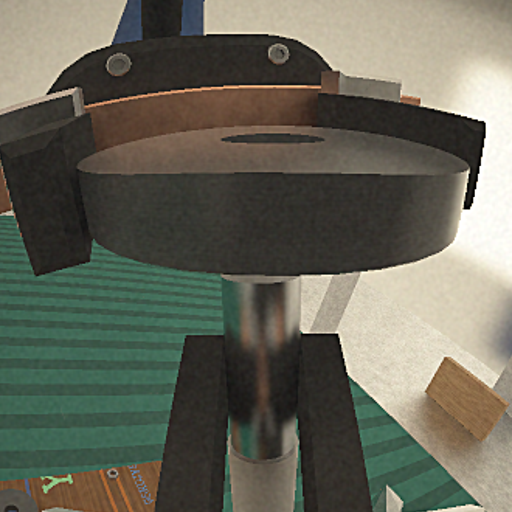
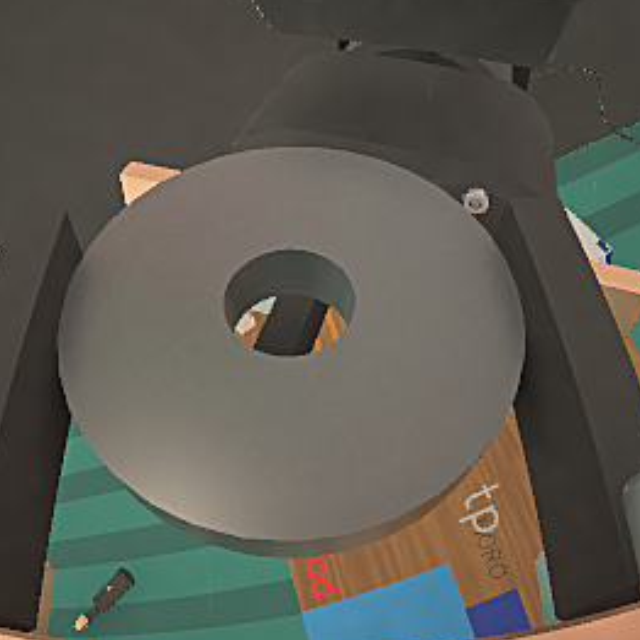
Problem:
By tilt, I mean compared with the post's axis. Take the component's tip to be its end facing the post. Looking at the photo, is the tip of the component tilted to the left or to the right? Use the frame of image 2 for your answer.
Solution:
To the left.

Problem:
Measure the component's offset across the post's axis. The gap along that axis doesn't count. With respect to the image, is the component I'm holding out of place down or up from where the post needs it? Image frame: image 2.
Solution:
up

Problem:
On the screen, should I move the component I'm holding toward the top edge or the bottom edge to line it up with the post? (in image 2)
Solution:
bottom

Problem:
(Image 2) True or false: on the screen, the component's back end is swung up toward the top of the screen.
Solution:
True
